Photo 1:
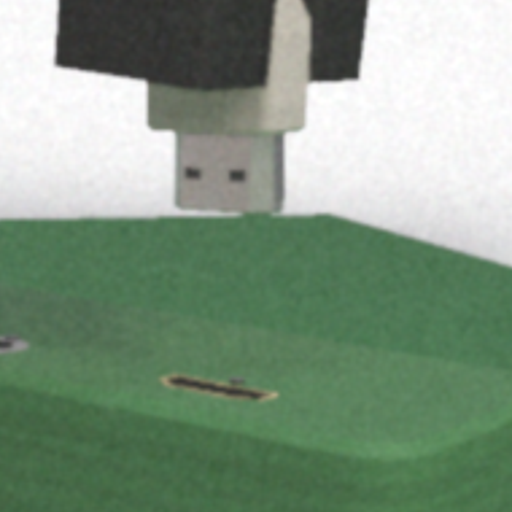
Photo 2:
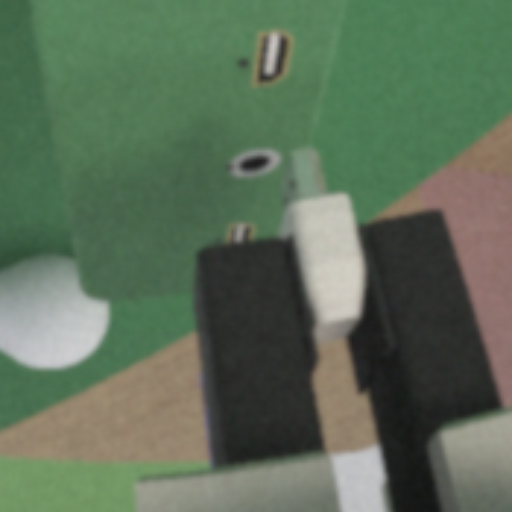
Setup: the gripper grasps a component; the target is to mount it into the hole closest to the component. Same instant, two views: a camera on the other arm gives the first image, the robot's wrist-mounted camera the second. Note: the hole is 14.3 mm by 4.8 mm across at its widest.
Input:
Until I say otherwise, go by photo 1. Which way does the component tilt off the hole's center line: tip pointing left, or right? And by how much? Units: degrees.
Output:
3° right
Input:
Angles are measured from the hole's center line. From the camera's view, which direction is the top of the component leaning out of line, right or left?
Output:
Left
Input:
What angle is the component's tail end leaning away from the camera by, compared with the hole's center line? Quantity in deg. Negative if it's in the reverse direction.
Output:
2
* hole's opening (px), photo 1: (214, 388)
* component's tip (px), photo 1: (224, 210)
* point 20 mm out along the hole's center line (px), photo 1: (224, 223)
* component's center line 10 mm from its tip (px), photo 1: (225, 122)
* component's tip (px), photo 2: (298, 167)
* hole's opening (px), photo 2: (272, 58)
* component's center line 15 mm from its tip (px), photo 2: (316, 254)
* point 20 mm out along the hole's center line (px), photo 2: (296, 158)
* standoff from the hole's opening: 21.6 mm
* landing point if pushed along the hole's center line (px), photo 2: (272, 58)
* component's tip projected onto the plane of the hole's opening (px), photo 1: (214, 388)
